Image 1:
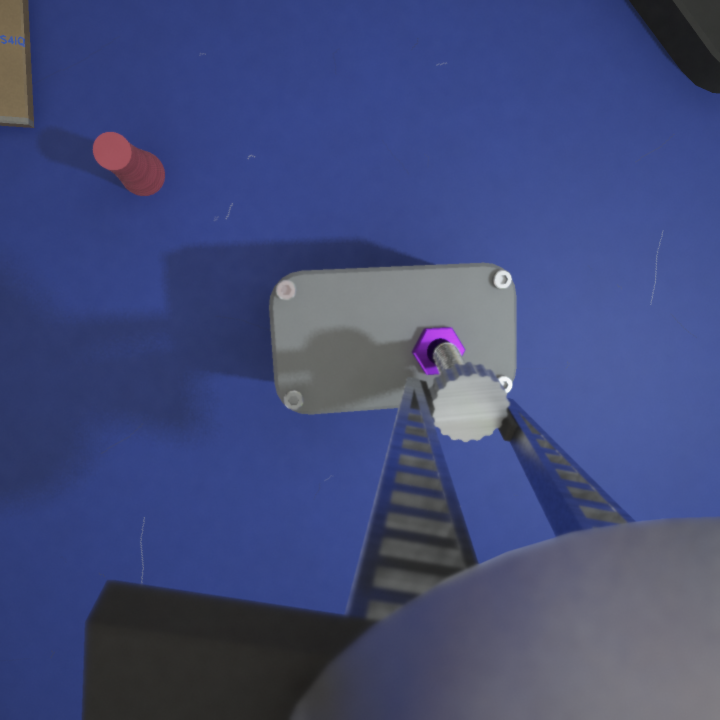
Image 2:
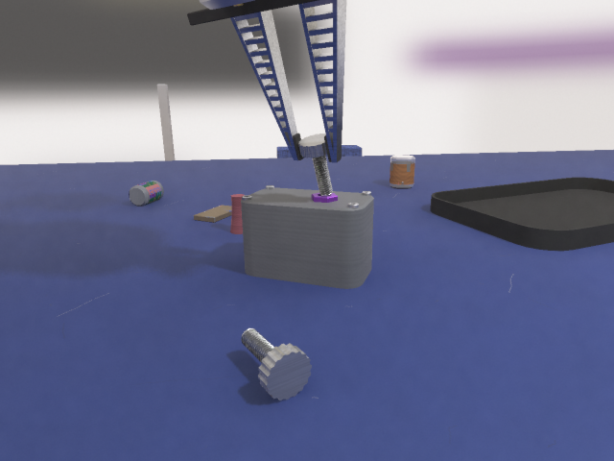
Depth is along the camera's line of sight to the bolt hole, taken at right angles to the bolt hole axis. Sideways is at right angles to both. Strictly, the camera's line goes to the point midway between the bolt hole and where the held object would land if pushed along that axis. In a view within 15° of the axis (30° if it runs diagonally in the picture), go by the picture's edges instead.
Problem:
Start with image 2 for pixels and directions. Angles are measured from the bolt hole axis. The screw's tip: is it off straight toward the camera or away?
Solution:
Away, by 14°.
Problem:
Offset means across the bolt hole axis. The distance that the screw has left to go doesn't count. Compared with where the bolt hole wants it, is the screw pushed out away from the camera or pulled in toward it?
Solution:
Pulled in
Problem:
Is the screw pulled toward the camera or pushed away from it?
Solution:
pulled
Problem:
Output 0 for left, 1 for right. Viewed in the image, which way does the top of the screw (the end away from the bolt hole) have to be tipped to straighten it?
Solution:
1
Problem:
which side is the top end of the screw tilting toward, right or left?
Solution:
left
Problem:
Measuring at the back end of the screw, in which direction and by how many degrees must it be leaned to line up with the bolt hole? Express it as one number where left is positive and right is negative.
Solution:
-11°
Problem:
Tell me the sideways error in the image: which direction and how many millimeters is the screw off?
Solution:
Right, 1.2 mm
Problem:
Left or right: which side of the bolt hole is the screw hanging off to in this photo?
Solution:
right
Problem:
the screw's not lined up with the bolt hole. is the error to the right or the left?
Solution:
to the right
